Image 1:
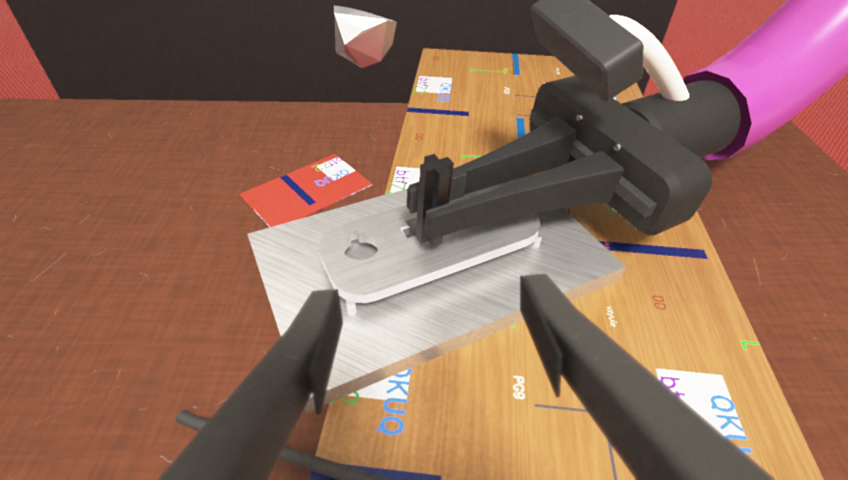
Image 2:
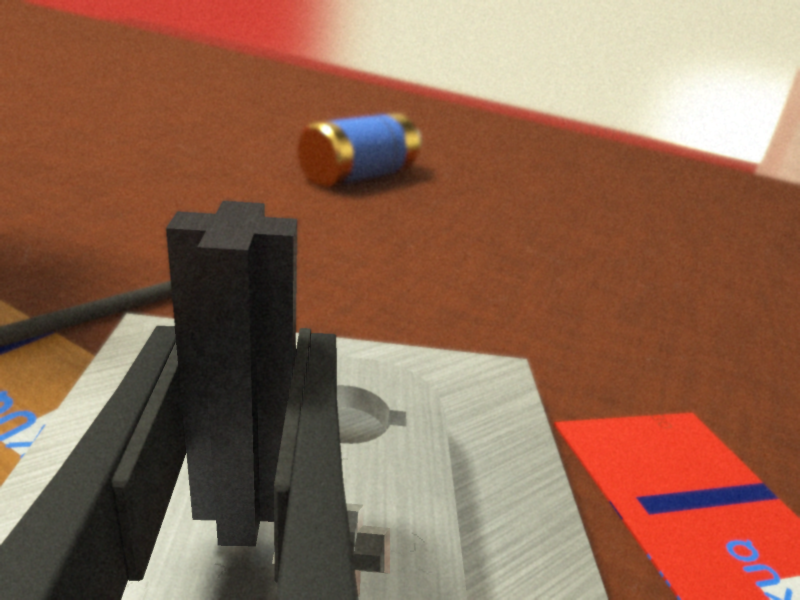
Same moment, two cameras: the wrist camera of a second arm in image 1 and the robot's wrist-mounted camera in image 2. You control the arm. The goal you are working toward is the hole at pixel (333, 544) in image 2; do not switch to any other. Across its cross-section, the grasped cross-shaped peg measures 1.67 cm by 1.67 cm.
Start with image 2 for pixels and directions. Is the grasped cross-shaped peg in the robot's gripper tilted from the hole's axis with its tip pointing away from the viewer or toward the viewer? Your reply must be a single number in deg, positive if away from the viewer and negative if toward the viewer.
0
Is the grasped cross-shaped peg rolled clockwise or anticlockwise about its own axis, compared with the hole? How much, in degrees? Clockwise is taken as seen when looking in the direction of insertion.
Anticlockwise, 2°
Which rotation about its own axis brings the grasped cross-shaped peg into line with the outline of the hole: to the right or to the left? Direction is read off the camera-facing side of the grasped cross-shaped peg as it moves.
Left
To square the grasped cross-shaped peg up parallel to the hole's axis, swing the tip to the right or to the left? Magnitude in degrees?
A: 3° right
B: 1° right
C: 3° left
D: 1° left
C
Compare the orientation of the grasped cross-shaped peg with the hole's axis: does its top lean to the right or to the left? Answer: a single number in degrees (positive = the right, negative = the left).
-3
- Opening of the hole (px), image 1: (418, 228)
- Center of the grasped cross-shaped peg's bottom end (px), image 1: (430, 236)
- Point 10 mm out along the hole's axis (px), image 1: (418, 216)
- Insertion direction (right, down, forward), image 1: [-0.02, 0.72, 0.70]
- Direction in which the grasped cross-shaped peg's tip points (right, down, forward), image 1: [-0.05, 0.69, 0.73]
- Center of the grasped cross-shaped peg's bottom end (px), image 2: (244, 507)
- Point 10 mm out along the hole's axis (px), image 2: (339, 505)
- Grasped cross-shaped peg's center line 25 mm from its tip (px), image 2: (240, 393)
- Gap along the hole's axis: 7.4 mm
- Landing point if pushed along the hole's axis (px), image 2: (243, 536)
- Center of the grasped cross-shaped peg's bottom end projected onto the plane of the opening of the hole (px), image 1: (430, 245)
